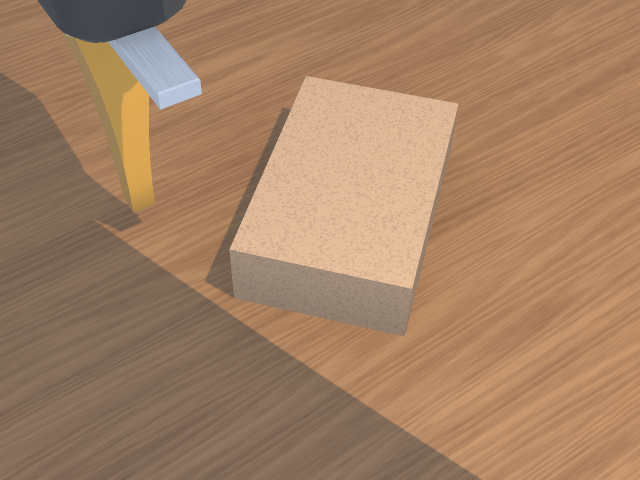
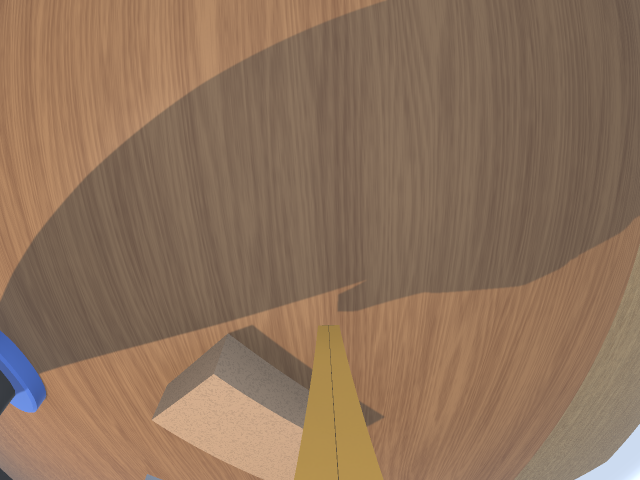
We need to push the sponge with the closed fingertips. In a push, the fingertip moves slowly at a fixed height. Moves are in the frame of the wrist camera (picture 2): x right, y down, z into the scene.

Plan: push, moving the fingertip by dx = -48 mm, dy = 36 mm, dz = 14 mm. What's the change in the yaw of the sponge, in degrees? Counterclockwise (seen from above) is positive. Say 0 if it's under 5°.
16

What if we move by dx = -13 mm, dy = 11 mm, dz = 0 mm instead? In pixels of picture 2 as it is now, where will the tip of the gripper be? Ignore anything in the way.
[297, 355]

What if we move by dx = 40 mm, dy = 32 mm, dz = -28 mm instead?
[433, 425]
